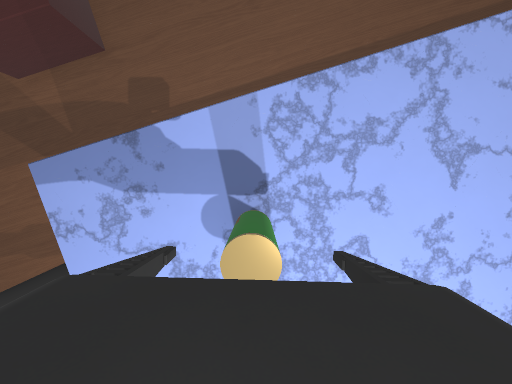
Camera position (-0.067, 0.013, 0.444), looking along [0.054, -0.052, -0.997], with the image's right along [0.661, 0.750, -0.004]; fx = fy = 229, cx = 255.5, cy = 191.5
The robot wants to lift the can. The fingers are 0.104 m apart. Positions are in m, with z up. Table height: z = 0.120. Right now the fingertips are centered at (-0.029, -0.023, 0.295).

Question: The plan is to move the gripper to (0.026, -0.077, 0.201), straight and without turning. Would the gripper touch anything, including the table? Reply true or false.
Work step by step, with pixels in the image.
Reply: Path of the gripper's tip: (254, 253) to (251, 292)
Height above the table: 0.175 m to 0.081 m
Nothing is in the way.
Answer: false

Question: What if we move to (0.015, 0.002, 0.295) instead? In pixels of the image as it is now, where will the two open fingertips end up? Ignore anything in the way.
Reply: (248, 276) and (403, 280)

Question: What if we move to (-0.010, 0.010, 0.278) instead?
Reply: (234, 233) and (375, 237)
